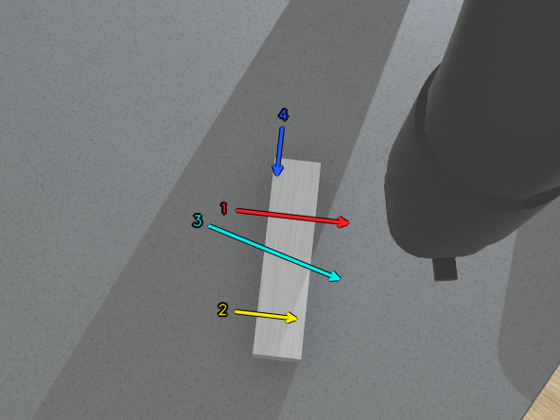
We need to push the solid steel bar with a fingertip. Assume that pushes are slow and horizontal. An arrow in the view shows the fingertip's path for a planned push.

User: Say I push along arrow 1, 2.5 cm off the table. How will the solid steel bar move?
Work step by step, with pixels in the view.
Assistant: The push goes from (237, 210) to (346, 222).
In the view, it goes mostly right.
The center of mass is at (286, 259).
The push's line passes above the center of mass.
Pushing right, above the center of mass, turns it clockwise.
Answer: It slides, and turns clockwise by about 40° (seen from above).
